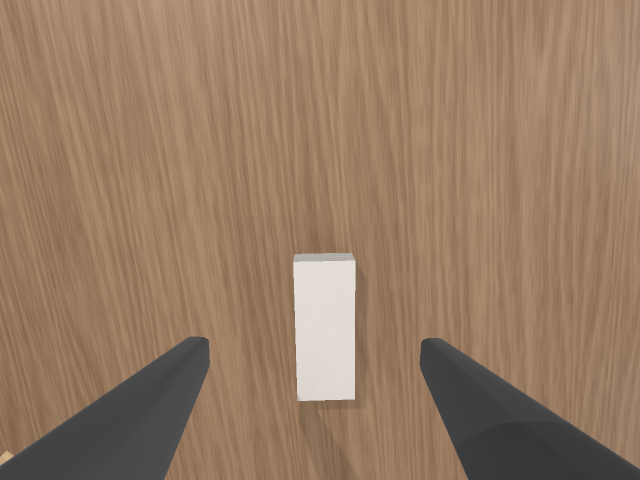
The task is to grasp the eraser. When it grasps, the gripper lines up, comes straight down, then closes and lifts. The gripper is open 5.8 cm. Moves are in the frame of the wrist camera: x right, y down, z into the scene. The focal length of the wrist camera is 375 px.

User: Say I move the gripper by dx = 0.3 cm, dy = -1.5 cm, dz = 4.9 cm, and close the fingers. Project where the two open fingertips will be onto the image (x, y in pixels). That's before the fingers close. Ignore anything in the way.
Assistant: (251, 278) and (394, 280)

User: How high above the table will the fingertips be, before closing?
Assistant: 0.5 cm

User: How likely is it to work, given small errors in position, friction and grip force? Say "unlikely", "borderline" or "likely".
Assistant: likely

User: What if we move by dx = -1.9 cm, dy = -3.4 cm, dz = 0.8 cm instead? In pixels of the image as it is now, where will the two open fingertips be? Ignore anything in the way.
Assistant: (152, 226) and (349, 229)

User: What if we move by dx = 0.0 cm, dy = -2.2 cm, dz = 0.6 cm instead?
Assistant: (215, 271) and (414, 273)

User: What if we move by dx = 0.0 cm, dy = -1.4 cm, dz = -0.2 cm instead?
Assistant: (206, 302) and (422, 304)

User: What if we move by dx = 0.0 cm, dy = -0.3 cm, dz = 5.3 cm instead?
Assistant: (247, 307) and (386, 308)

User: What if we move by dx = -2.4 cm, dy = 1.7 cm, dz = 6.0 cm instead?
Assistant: (193, 350) and (327, 351)

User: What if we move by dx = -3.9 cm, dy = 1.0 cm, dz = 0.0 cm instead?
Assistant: (66, 389) and (280, 390)
